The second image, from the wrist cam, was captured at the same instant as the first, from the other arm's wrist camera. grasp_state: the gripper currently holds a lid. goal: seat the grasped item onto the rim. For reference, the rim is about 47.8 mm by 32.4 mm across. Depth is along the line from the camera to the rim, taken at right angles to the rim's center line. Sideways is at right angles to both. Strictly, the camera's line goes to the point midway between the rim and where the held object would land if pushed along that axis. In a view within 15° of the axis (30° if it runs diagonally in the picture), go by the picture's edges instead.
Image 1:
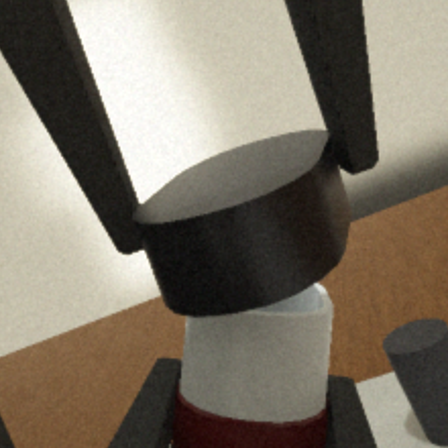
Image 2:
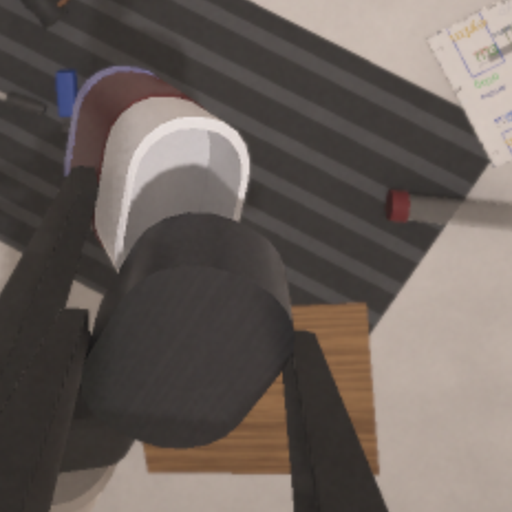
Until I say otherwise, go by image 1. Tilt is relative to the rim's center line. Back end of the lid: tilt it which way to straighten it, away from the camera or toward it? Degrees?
Away from the camera, 15°
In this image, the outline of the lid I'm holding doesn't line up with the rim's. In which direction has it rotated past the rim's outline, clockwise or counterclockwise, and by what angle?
Clockwise, 14°.
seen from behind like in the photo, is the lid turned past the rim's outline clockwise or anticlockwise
clockwise
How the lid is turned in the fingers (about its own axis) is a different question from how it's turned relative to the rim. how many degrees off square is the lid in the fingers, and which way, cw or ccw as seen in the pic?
23° cw
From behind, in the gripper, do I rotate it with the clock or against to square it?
against
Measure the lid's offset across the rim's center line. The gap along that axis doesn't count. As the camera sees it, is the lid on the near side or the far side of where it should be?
the near side
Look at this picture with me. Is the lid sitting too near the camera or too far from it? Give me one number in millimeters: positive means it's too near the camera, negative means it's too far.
+17.9 mm
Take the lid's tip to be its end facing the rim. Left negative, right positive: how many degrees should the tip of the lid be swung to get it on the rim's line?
-22°
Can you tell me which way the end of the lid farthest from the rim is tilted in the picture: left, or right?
Left
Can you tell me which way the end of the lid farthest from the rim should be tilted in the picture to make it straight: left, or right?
Right
